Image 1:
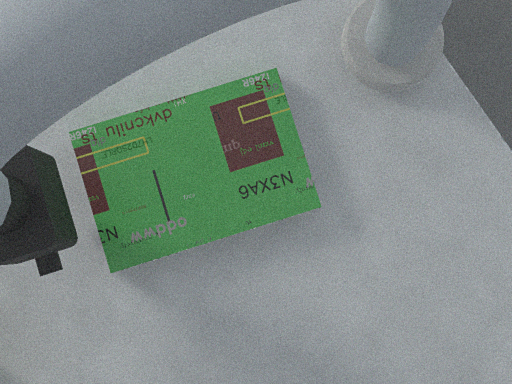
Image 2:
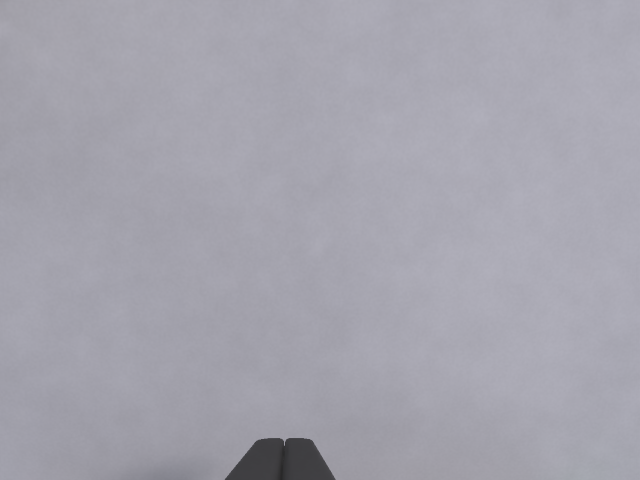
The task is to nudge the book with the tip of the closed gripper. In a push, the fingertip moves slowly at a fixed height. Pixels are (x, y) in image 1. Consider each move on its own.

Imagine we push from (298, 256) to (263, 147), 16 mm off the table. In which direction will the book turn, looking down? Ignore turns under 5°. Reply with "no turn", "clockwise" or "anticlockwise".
anticlockwise

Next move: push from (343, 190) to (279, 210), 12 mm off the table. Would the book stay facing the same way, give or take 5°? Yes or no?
No

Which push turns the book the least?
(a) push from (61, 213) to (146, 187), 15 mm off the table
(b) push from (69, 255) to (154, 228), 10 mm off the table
(a)

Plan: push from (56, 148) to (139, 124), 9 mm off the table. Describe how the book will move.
It slides, and turns clockwise by about 15° (seen from above).

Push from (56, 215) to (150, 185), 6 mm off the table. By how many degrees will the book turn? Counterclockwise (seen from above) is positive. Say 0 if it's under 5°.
0

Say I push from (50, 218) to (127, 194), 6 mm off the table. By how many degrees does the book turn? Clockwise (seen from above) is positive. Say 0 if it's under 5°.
0

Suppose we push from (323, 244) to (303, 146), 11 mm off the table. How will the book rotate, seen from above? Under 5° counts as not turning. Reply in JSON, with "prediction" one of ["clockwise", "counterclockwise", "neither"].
{"prediction": "counterclockwise"}

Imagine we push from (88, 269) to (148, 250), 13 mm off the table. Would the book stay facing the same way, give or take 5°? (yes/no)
no

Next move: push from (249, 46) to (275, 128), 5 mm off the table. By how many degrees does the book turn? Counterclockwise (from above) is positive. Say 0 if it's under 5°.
-23

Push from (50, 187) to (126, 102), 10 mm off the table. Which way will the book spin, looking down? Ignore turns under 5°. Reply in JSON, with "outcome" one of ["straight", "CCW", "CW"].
{"outcome": "CW"}

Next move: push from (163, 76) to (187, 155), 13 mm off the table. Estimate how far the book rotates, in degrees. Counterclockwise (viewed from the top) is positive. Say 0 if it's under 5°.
0

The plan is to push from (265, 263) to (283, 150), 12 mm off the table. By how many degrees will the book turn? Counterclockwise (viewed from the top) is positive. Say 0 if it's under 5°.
30
